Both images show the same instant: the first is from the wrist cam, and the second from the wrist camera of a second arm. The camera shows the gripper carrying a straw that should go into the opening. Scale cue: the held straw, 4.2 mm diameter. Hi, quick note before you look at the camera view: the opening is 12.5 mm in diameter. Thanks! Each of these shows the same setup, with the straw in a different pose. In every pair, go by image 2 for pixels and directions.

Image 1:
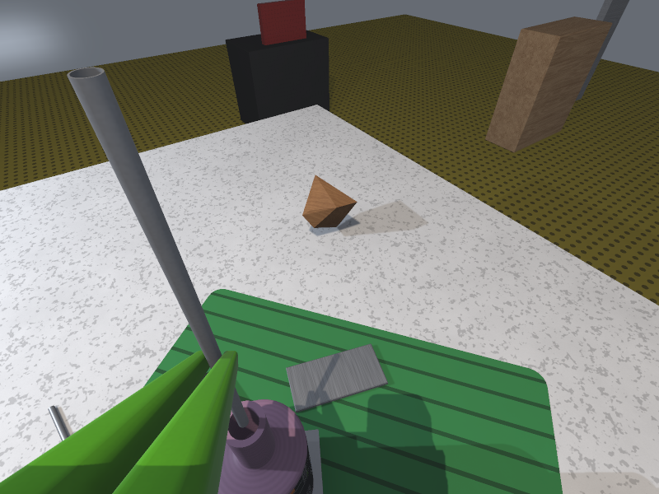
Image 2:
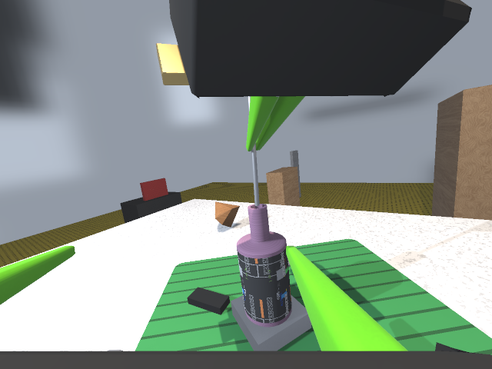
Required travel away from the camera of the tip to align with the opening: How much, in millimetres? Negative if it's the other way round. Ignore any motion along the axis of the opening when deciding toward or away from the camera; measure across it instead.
-0.1
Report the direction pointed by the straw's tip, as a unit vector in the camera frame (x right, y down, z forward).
[0.07, 0.98, 0.19]
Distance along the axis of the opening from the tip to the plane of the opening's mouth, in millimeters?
1.1 mm

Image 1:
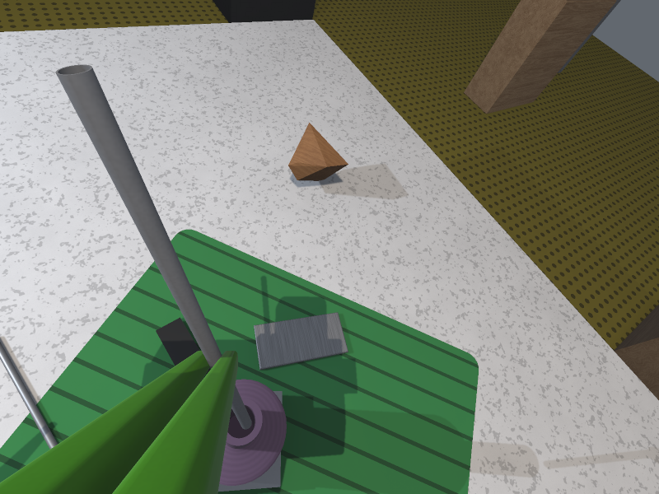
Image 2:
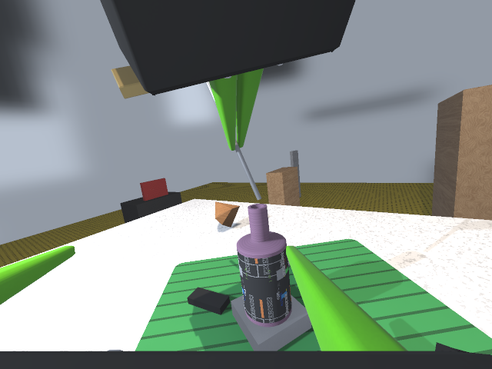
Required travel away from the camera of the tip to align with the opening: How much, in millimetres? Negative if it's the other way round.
0.3
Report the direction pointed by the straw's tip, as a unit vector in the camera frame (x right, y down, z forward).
[0.40, 0.91, 0.06]
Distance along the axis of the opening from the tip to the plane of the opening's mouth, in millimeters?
6.7 mm
